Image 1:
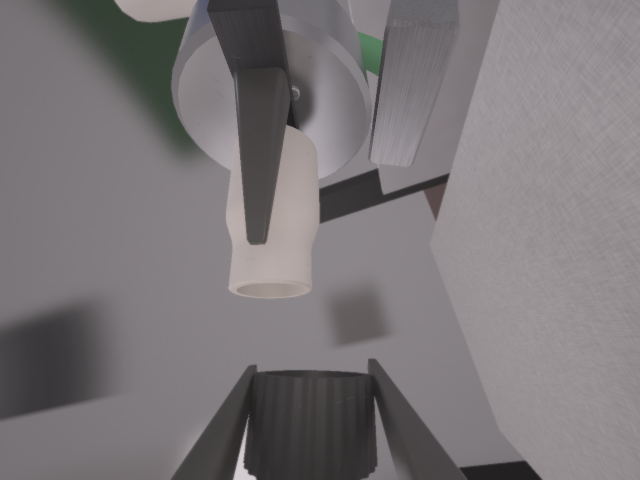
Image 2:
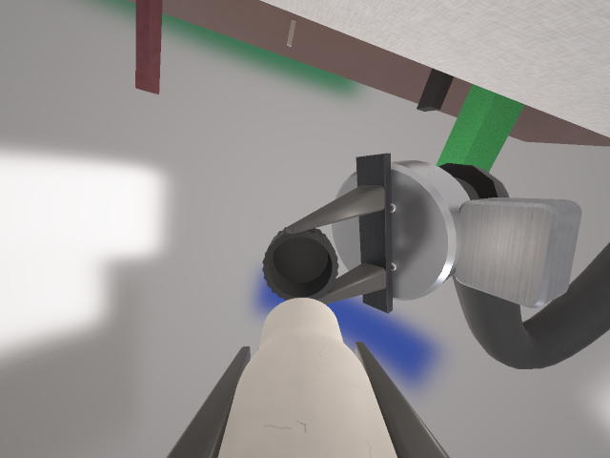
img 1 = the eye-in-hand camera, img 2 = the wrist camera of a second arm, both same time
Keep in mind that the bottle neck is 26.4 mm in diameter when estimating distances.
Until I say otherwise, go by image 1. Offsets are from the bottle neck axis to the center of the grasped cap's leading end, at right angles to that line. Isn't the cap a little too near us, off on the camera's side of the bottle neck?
Yes
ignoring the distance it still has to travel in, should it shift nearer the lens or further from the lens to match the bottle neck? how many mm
further from the lens, 3.1 mm
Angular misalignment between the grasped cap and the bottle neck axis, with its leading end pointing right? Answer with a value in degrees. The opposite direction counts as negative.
+4
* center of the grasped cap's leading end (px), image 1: [314, 373]
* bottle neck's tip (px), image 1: [271, 291]
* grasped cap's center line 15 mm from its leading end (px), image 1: [311, 437]
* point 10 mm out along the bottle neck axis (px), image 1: [270, 323]
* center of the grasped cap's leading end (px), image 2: [300, 267]
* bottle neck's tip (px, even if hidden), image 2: [301, 330]
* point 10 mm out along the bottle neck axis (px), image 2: [300, 314]
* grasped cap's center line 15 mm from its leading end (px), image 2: [300, 258]
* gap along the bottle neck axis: 24.5 mm
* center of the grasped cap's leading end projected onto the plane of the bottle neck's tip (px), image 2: [303, 296]
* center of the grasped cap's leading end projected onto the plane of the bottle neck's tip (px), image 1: [312, 288]
